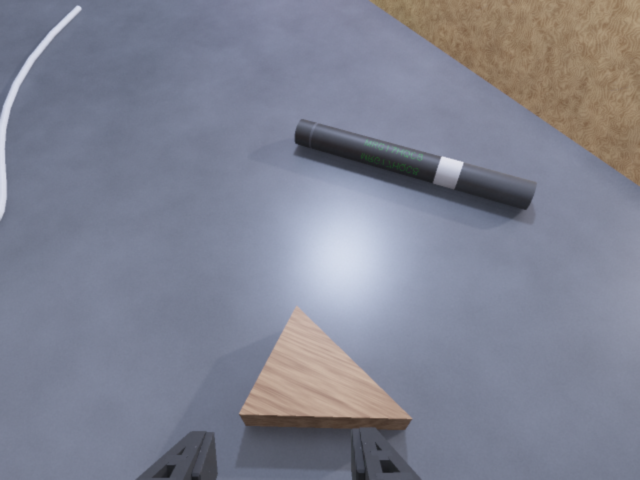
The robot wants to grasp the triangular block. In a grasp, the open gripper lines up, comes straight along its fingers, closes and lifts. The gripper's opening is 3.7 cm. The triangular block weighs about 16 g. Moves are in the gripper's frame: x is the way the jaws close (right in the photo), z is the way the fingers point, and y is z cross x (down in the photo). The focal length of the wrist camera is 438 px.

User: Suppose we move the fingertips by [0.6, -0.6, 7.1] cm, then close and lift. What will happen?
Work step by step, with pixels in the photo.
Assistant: Open fingertips: [265, 322] and [352, 320]
Their height above the table: 1.8 cm
Way in: clear.
The fingers overlap it by 0.9 cm from their tips.
They meet a corner or a slope.
That's too steep for friction to hold.
Answer: It slips out of the fingers as they lift.

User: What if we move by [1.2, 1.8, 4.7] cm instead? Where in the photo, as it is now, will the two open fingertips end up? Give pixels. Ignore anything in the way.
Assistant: [275, 405] and [370, 403]

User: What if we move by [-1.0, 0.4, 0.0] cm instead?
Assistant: [182, 466] and [316, 463]

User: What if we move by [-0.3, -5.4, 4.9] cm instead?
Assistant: [228, 223] and [332, 221]

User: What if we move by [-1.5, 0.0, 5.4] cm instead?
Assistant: [208, 355] and [302, 353]

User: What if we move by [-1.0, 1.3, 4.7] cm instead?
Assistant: [220, 395] and [316, 393]
